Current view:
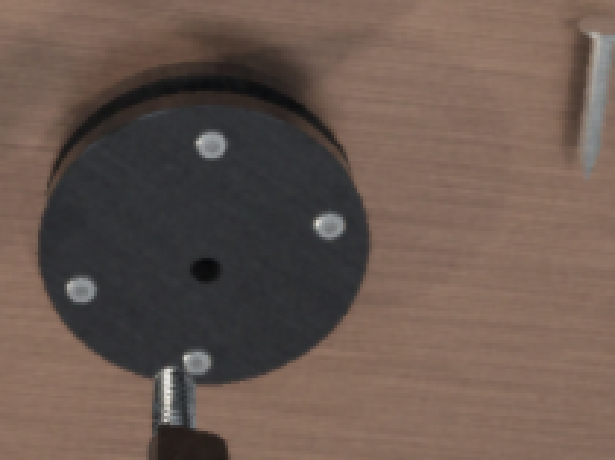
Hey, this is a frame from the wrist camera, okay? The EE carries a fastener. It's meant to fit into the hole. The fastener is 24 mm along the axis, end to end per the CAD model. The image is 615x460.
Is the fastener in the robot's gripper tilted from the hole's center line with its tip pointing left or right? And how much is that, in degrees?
Right, 2 degrees
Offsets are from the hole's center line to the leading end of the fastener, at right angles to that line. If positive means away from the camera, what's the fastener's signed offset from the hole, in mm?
-24.3 mm
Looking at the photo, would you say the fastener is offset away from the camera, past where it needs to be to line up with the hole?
No
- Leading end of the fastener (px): (174, 383)
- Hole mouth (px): (206, 270)
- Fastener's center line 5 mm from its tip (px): (174, 410)
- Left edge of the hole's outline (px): (190, 271)
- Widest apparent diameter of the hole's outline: 31 px
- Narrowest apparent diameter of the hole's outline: 26 px
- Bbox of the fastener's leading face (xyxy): [154, 366, 195, 400]
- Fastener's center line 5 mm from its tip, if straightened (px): (175, 411)
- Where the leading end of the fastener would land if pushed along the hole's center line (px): (168, 167)
